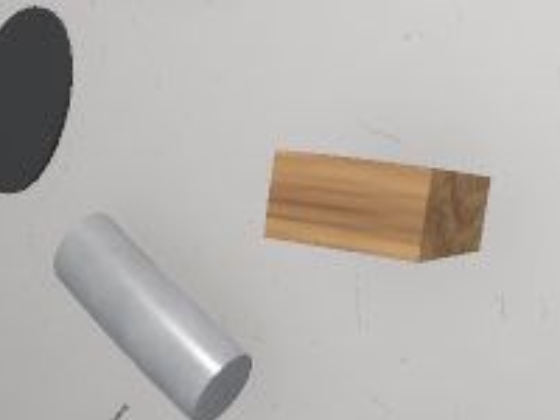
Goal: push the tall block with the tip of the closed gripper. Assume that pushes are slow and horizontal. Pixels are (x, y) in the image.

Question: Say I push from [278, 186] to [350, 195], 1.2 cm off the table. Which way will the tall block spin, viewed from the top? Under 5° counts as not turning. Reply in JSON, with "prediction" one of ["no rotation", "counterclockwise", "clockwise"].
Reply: {"prediction": "no rotation"}
